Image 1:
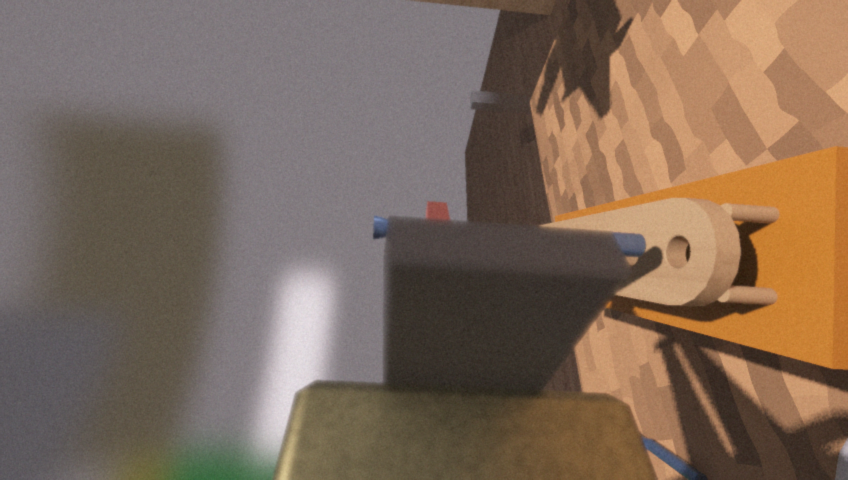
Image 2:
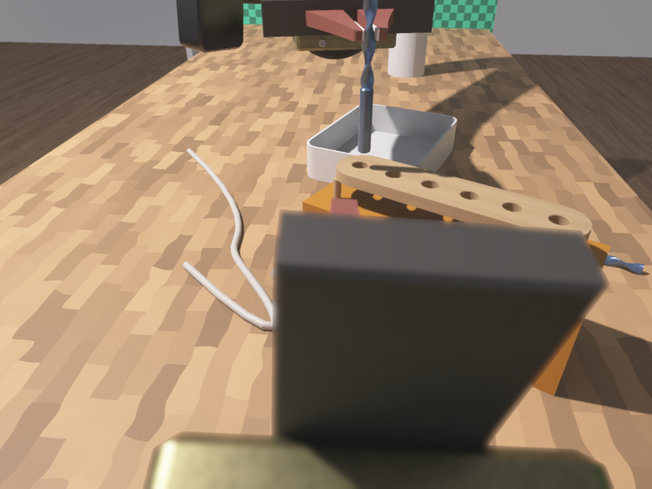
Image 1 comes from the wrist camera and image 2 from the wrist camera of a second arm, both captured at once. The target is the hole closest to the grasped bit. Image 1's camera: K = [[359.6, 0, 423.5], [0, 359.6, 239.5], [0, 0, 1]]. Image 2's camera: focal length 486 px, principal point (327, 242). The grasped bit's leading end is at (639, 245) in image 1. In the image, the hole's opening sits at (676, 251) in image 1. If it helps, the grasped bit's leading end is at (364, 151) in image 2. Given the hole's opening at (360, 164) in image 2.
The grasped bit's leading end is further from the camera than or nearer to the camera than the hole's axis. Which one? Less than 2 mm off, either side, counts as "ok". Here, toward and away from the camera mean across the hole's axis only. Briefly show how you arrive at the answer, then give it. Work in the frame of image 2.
Image 2: leading end at (364, 151), hole at (360, 164)
Image 1: leading end at (639, 245), hole at (676, 251)
Let g be the gap along the axis, d the offset away from image 2's camera, and s the offset to the right in image 2
s ≈ 2.0 mm
In image 2 it looks 8.2 mm out along the axis: 0.91 g + 0.41 d = 8.2
In image 1 it looks -1.3 mm across the axis (down is positive): 0.83 d + 0.55 s = -1.3
Solving: g = 10.3 mm, d = -2.9 mm
Answer: nearer
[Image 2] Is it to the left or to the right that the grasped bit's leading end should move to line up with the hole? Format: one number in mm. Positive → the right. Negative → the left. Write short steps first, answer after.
Leading end at (364, 151), hole at (360, 164)
Gap along the axis ≈ 10.2 mm
Pushed straight in, it lands at (363, 166)
Its miss has a component of 3.2 px to the right
Scale that way ≈ 1.58 px/mm
Offset = 3.2 / 1.58 = 2.0 mm
Answer: -2.0
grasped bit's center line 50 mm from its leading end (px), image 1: (489, 235)
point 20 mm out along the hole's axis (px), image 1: (616, 247)
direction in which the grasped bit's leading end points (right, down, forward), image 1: [1.00, 0.07, 0.05]
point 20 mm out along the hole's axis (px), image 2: (361, 134)
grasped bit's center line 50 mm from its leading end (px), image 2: (367, 68)
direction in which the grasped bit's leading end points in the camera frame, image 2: [0.00, 0.84, 0.55]
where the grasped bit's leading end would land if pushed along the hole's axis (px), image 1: (669, 247)
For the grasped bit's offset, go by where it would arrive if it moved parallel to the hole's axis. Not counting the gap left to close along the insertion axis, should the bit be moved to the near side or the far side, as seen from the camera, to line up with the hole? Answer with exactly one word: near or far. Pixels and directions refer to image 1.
near
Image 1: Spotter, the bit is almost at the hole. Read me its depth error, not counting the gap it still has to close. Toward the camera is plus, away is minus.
-3.2 mm
